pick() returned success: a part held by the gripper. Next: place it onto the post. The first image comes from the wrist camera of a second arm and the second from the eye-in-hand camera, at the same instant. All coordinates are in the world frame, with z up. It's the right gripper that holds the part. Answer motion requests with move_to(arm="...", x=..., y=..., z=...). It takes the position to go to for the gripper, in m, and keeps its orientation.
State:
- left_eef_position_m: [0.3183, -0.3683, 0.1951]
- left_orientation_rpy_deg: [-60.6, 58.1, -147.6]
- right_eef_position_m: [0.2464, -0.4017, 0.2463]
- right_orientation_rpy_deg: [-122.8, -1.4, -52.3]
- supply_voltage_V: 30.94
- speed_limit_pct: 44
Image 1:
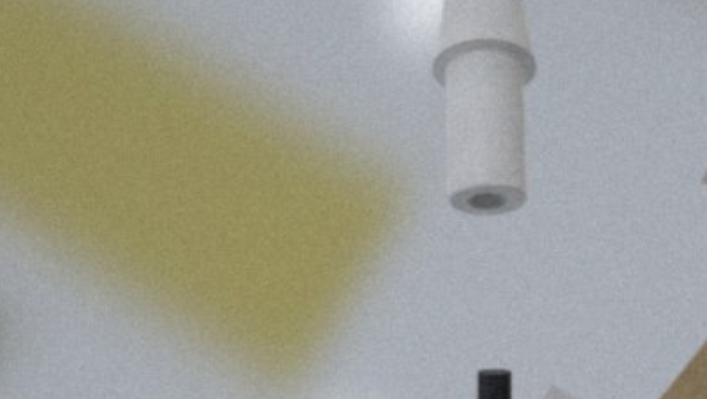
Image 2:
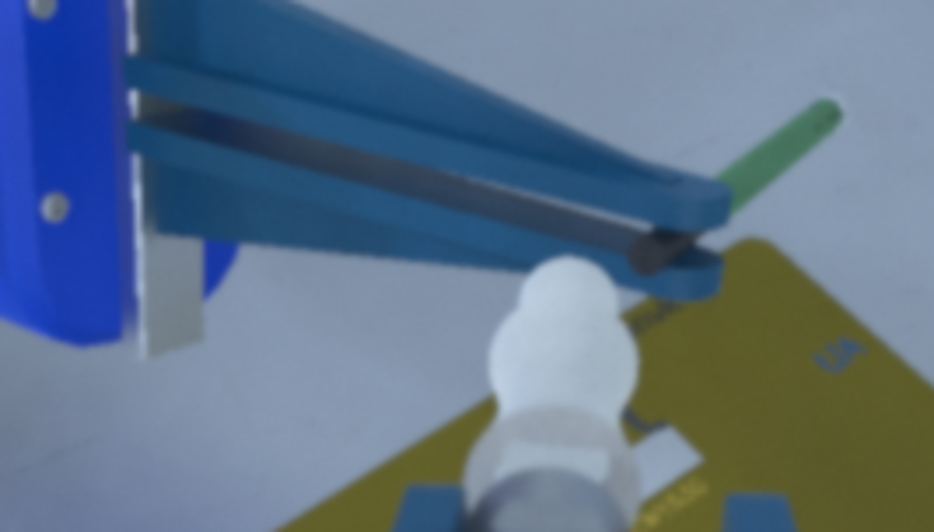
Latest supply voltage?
30.94 V
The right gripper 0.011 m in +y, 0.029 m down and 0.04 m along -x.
move_to(arm="right", x=0.2064, y=-0.3907, z=0.2173)
